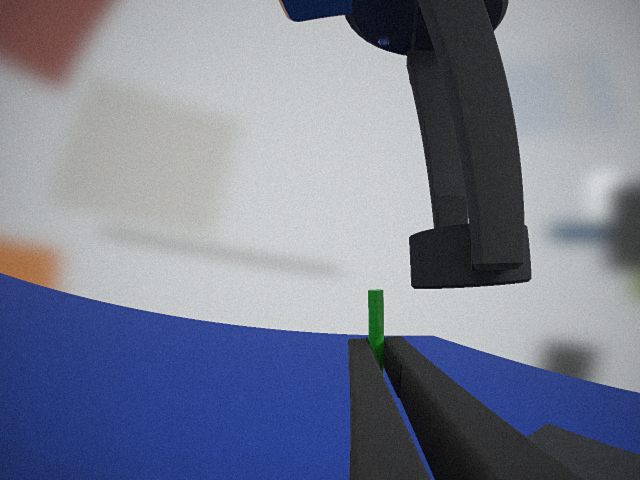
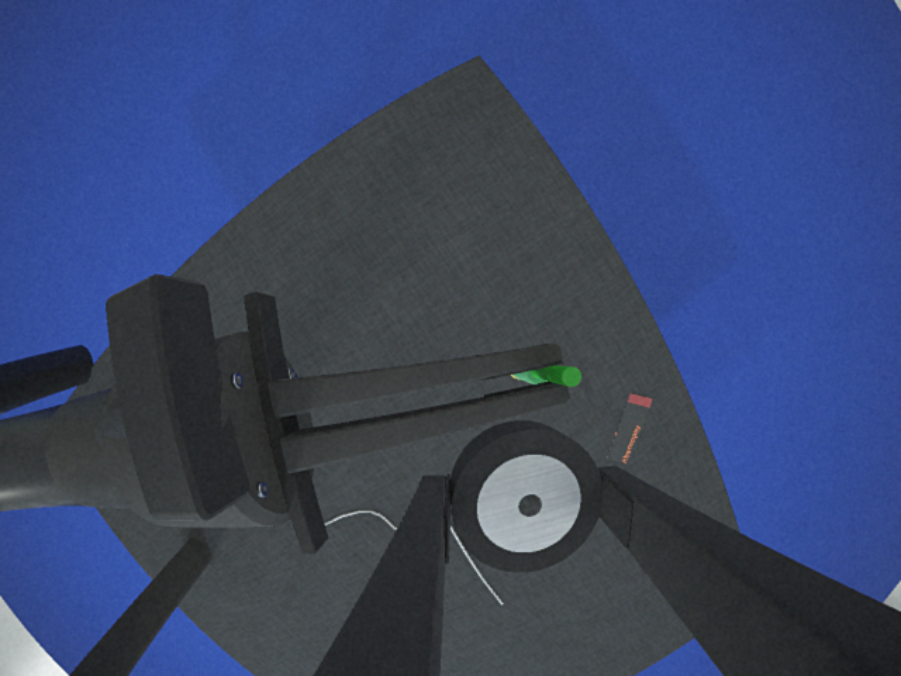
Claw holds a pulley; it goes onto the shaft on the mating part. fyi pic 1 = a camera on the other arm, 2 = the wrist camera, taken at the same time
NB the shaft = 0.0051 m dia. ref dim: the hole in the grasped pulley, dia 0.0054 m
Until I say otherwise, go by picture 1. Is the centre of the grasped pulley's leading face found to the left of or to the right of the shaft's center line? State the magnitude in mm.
29 mm right

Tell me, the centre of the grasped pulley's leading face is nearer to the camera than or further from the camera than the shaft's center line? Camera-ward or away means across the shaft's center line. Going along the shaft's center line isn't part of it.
nearer

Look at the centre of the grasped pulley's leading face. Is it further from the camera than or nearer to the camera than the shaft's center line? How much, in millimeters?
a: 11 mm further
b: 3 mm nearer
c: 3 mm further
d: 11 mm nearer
d

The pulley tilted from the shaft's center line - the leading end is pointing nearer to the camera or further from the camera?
nearer

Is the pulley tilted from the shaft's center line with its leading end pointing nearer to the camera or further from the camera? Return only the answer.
nearer
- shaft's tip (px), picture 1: (375, 289)
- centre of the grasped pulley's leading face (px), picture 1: (471, 285)
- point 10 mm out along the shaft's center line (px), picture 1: (374, 259)
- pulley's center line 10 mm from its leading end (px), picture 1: (469, 249)
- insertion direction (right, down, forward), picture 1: [0.03, 1.00, -0.08]
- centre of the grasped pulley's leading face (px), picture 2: (517, 486)
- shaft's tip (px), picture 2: (571, 376)
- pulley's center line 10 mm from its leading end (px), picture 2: (526, 499)
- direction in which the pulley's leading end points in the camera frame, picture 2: [-0.05, 0.03, 1.00]
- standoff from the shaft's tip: 1 mm
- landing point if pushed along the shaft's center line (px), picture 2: (517, 485)
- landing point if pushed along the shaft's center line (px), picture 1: (471, 289)

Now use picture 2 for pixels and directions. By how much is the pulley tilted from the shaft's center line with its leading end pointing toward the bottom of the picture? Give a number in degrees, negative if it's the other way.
0.2
